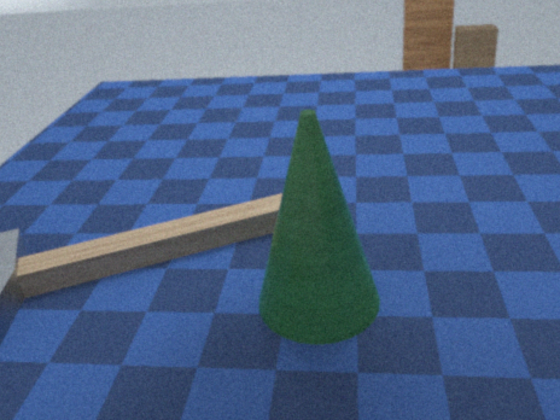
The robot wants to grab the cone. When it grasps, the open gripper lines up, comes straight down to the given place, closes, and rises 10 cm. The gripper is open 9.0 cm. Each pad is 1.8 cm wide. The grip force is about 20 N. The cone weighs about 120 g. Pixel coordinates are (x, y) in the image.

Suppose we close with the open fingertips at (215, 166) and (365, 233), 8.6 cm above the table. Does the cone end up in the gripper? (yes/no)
no
